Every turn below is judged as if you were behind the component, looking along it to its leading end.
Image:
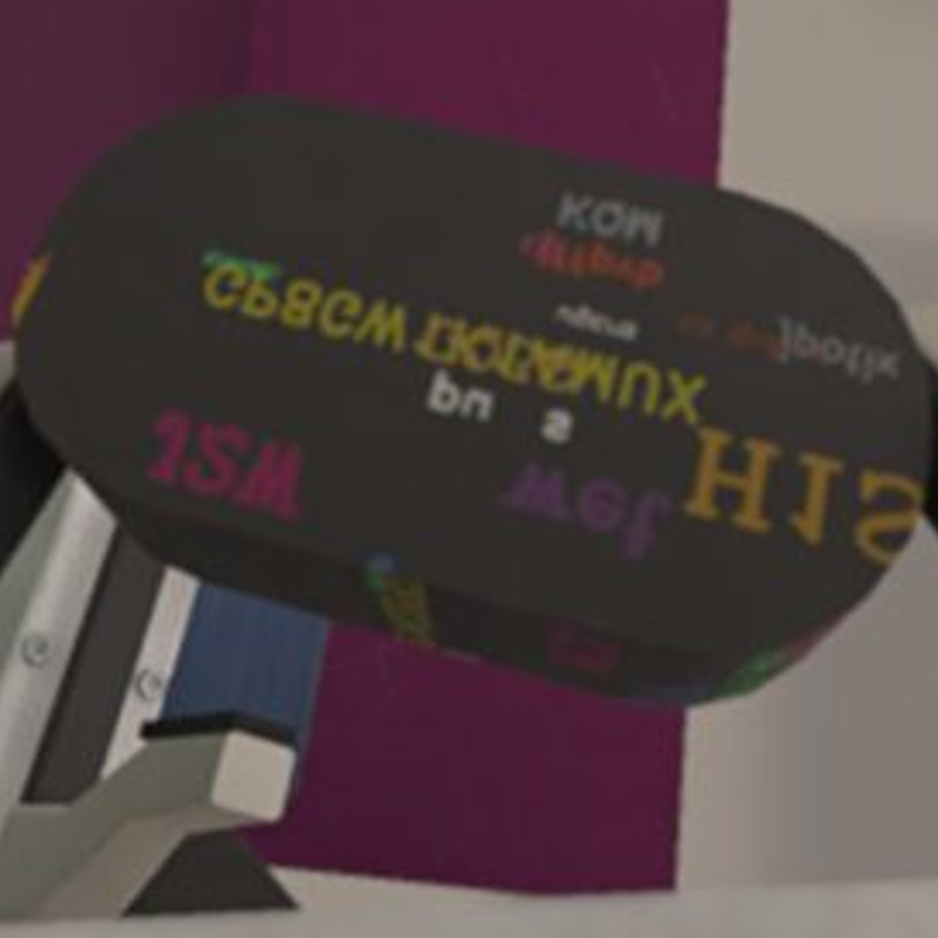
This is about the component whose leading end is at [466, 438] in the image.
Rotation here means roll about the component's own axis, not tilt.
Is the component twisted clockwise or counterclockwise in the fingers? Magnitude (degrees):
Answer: 18° clockwise
